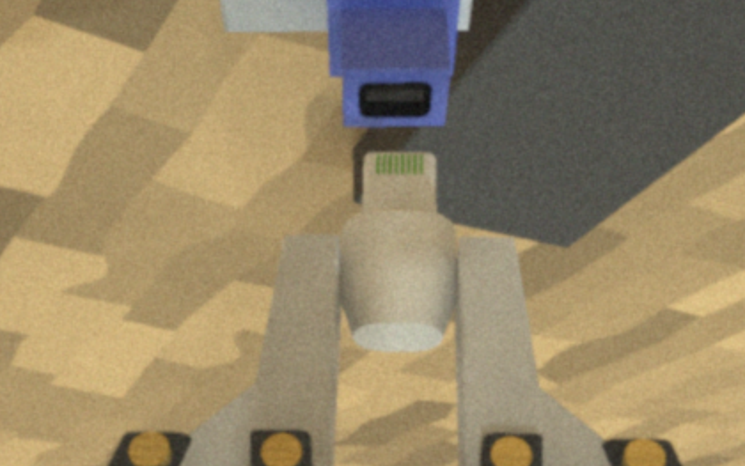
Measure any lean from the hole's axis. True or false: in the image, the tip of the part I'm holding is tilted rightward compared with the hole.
True
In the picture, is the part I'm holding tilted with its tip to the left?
No
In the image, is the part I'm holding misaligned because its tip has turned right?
Yes
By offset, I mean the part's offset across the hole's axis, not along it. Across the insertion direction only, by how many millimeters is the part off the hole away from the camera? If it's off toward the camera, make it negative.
+5.7 mm
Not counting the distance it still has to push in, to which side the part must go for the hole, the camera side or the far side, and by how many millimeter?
To the camera side, 5.7 mm.
